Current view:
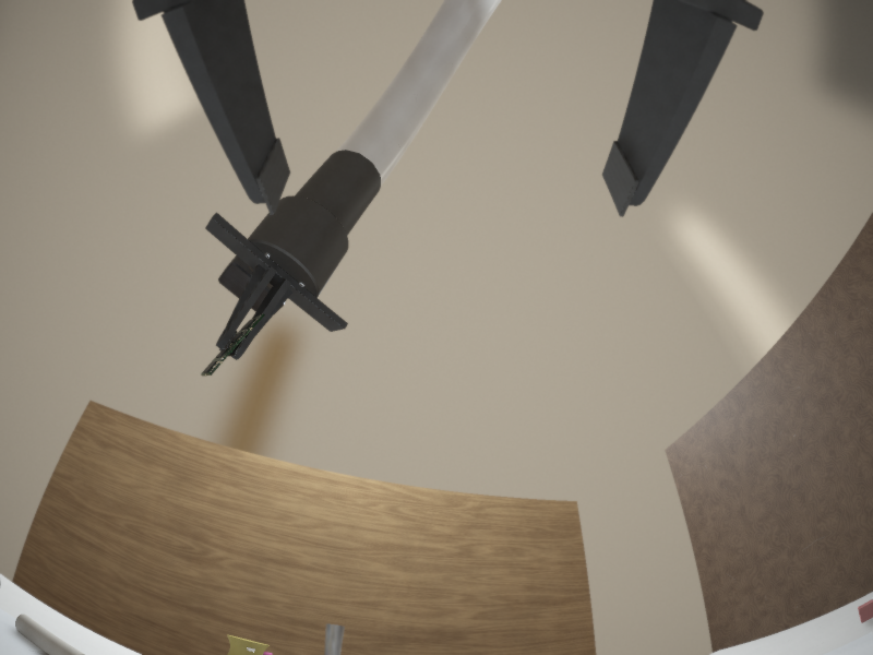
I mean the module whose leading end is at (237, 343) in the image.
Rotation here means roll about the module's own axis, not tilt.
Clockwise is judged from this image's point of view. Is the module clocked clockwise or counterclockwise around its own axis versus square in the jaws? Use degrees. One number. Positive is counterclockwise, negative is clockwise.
-10
